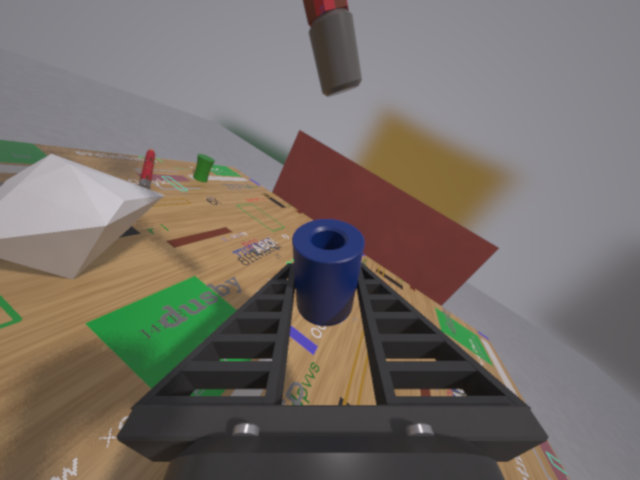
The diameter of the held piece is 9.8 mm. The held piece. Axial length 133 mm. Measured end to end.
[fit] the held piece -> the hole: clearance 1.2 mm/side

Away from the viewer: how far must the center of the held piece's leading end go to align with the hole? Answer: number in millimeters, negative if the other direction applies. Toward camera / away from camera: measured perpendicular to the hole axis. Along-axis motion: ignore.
-1

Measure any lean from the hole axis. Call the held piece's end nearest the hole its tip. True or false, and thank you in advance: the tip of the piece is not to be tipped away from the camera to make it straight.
False

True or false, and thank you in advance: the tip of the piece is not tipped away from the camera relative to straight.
True

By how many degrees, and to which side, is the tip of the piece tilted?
18° to the right
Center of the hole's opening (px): [328, 237]
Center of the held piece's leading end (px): [342, 91]
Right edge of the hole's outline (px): [345, 238]
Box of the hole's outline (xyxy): [311, 227, 345, 248]

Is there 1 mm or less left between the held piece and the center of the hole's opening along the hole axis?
No
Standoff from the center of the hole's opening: 44 mm
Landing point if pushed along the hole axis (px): [332, 236]
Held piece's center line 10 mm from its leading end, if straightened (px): [346, 35]
